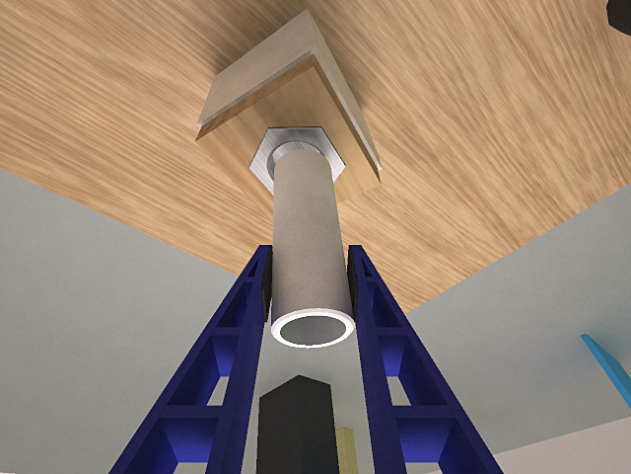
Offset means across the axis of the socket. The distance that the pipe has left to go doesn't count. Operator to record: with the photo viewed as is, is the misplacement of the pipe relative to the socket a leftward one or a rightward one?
Rightward

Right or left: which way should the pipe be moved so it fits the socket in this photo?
left

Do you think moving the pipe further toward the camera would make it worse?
Yes

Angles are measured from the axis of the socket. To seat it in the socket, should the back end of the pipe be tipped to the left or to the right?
left

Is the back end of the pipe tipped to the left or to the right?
right

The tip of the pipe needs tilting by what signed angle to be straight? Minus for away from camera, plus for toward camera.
-2°
